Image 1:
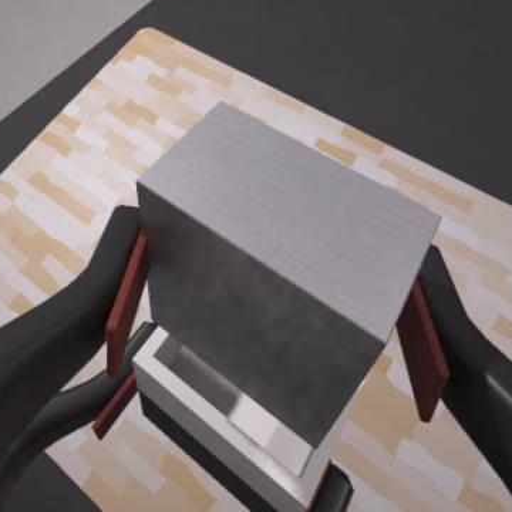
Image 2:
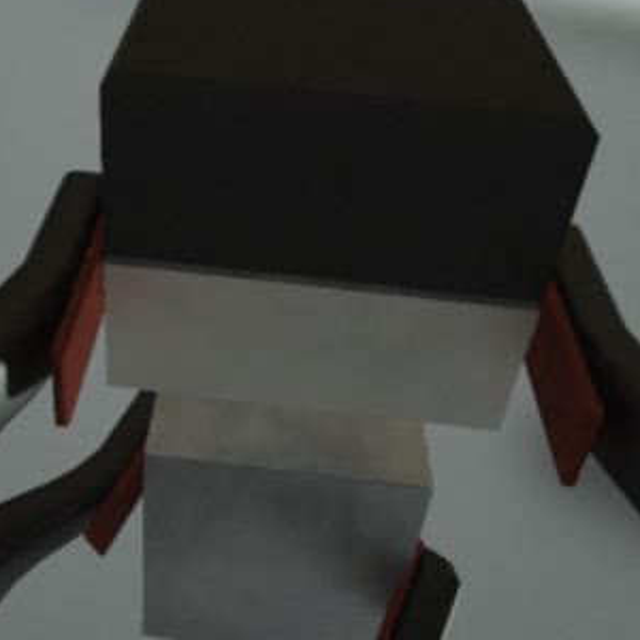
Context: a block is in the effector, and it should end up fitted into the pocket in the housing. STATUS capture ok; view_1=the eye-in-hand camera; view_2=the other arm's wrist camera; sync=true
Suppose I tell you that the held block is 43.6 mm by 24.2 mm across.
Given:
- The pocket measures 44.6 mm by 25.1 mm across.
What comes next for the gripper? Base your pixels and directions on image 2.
It's lined up and straight, so push it straight in.

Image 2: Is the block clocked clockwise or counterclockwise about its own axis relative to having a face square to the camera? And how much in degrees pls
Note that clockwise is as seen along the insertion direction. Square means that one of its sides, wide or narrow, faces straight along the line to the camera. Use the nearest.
6 deg clockwise

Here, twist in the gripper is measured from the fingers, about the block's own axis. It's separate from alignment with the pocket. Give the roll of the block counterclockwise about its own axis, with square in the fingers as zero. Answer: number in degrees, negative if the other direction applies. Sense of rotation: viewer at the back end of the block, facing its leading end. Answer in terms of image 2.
-29
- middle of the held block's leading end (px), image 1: [256, 333]
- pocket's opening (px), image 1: [249, 367]
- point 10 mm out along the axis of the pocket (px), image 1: [252, 353]
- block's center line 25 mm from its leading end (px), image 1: [268, 282]
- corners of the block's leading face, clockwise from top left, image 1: [211, 245], [364, 347], [316, 450], [151, 320]
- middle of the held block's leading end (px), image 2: [289, 397]
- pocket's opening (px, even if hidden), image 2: [302, 308]
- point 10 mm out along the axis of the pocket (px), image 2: [295, 353]
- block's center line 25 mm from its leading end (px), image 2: [277, 488]
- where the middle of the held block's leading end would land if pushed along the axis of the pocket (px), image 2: [302, 307]
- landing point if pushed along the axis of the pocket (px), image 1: [249, 366]
